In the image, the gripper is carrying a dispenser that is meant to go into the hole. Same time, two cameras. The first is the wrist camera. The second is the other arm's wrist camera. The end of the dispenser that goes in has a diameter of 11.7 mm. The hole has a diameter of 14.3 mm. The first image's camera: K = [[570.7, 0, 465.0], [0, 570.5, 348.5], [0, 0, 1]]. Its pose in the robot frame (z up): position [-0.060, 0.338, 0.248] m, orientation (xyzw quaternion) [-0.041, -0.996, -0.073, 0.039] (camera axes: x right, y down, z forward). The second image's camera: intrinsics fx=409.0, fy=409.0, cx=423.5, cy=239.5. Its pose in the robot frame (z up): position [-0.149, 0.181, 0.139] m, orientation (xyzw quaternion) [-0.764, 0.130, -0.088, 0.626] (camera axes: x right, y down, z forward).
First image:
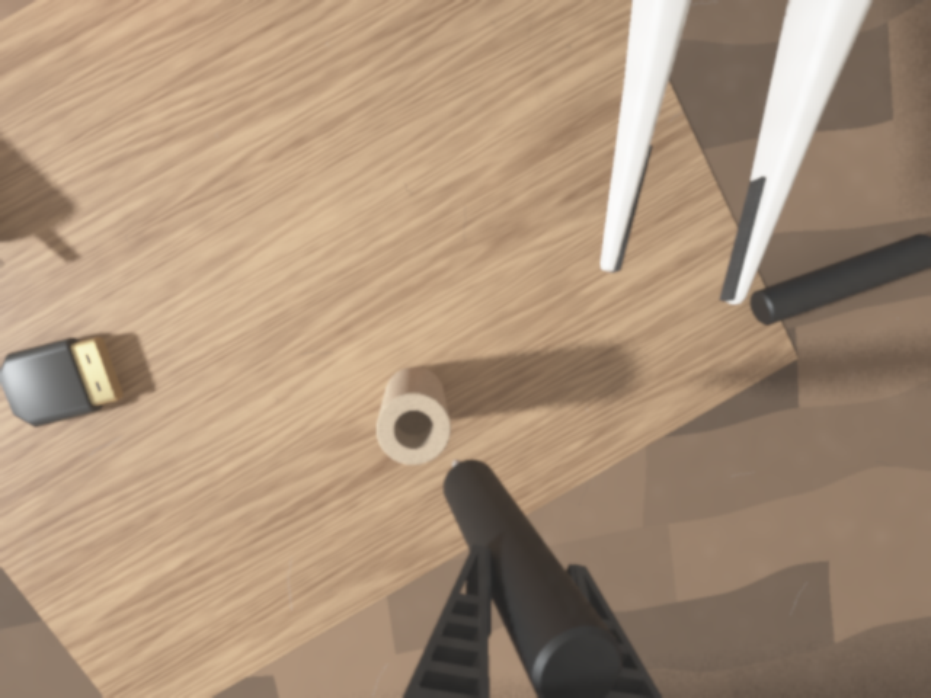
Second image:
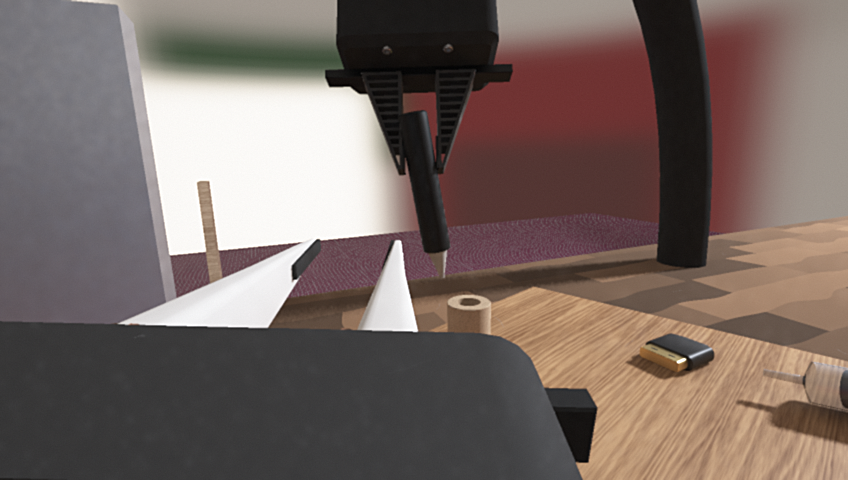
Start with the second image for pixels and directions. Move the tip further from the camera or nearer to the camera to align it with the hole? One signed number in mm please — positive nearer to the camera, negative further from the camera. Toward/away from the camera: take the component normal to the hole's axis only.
2.9

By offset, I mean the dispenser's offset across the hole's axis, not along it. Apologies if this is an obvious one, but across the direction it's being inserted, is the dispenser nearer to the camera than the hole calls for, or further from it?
further

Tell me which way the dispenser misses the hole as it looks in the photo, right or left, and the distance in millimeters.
Left, 15.6 millimeters

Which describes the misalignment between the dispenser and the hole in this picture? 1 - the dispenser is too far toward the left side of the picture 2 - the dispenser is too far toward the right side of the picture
1

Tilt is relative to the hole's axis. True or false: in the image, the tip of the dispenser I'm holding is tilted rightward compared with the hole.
True

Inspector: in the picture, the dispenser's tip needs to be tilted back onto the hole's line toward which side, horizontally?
Left

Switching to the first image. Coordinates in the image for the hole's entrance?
[413, 429]

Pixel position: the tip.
[456, 462]

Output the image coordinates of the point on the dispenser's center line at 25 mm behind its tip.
[475, 494]

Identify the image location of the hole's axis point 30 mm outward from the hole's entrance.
[413, 457]

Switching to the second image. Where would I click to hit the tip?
[442, 277]

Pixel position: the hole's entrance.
[468, 301]

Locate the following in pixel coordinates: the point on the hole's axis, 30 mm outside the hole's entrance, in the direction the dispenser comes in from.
[468, 252]

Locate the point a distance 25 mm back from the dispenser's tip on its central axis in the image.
[434, 237]

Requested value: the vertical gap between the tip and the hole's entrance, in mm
14.2

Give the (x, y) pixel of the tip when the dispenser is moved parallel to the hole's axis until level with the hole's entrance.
[442, 300]

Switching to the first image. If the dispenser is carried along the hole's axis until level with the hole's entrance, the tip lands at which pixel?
[453, 449]
